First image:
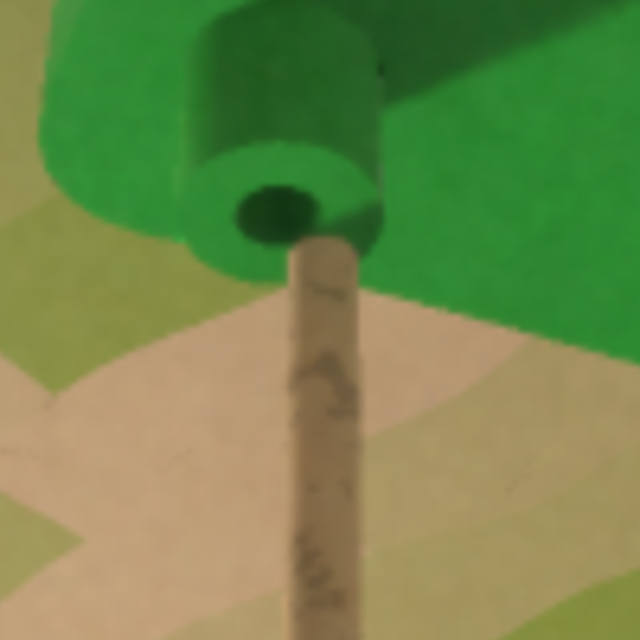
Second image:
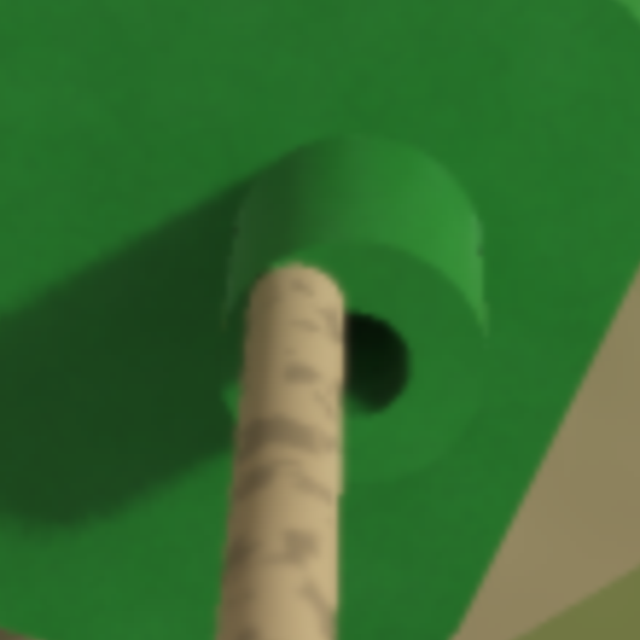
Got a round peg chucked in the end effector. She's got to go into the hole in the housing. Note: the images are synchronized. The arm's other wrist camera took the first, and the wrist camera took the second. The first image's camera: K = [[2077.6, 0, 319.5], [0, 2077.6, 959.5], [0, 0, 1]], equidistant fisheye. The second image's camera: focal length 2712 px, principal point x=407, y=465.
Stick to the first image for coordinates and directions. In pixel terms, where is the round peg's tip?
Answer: x=323, y=254

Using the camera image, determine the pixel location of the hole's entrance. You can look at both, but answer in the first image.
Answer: x=279, y=216

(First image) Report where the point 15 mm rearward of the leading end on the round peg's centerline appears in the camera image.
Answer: x=323, y=443

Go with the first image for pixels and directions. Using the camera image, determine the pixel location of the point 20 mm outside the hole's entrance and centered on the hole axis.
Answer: x=277, y=476

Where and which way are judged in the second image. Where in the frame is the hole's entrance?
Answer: x=353, y=365

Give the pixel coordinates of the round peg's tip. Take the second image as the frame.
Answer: x=296, y=303

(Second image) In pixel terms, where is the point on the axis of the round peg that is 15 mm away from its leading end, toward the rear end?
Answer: x=287, y=456

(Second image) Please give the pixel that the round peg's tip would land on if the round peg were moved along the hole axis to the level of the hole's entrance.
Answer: x=296, y=301

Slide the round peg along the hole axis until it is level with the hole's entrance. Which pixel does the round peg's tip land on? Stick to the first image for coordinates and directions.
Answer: x=323, y=252

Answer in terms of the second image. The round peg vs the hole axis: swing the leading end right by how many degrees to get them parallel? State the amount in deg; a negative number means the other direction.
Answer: 0

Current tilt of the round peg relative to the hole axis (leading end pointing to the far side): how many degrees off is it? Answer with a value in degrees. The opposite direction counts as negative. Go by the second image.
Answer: 0

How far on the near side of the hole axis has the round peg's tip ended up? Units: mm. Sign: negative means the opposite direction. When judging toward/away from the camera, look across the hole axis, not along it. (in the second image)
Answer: +3.1

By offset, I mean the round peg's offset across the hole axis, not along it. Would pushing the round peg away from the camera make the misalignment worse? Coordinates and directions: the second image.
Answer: No
